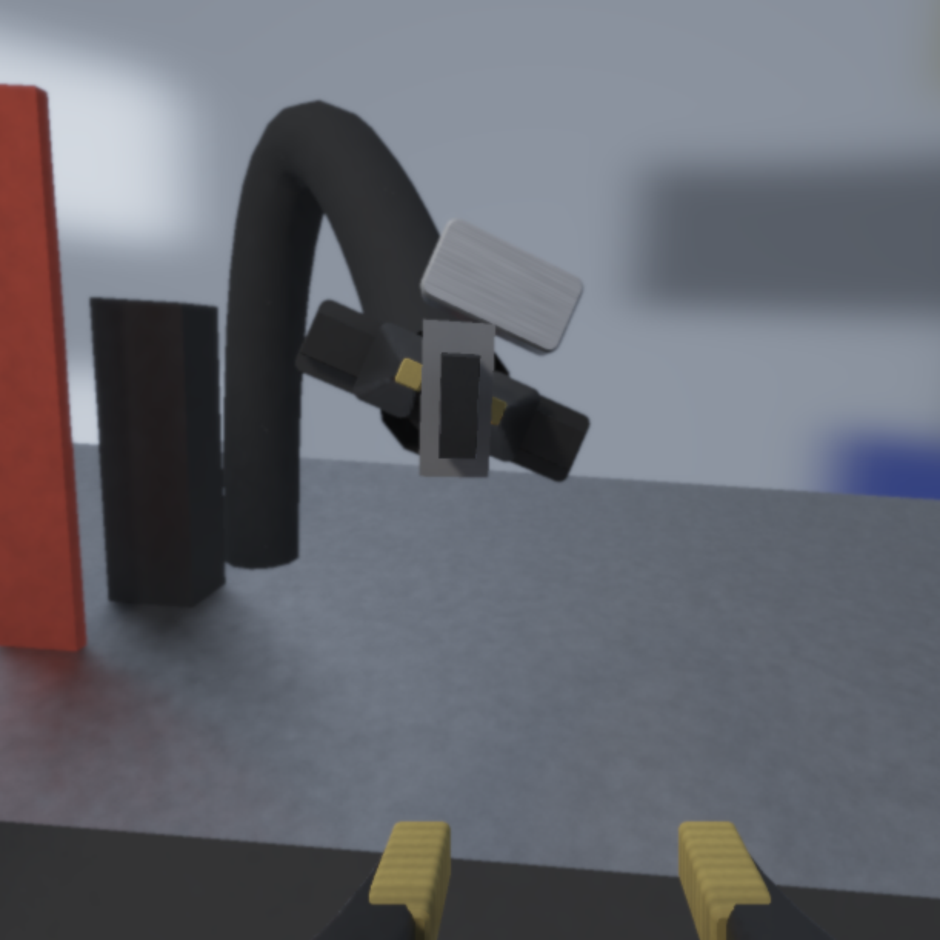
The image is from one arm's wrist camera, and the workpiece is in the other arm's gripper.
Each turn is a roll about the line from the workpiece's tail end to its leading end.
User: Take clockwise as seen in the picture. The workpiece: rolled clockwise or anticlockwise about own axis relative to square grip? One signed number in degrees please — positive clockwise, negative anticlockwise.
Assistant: -21.4
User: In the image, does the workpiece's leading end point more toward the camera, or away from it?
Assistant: Toward
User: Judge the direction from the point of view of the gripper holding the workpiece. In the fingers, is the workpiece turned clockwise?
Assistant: Yes
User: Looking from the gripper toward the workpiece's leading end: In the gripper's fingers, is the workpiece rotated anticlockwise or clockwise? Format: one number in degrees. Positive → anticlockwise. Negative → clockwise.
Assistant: -21.4
